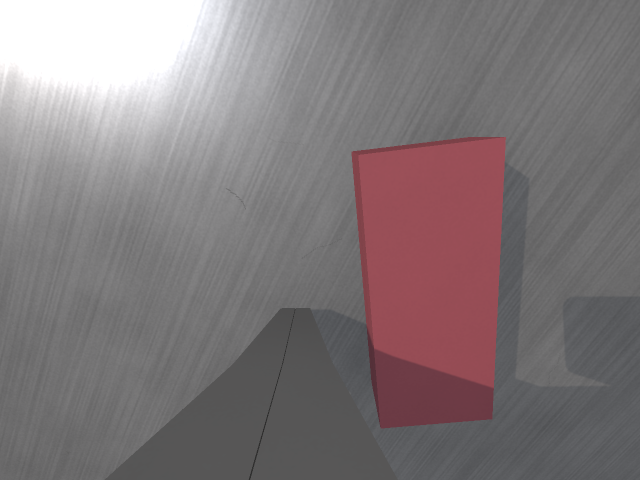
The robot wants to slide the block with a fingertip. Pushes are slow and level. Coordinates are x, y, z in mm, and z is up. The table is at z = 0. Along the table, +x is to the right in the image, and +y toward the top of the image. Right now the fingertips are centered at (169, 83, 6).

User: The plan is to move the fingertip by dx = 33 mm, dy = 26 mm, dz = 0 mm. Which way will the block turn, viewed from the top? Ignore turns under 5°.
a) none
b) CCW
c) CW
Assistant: c

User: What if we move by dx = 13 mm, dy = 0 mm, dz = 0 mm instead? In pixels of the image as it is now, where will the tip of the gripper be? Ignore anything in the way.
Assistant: (336, 328)

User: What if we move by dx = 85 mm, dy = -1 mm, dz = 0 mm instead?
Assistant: (557, 332)

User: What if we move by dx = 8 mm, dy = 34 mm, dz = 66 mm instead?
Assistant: (314, 391)
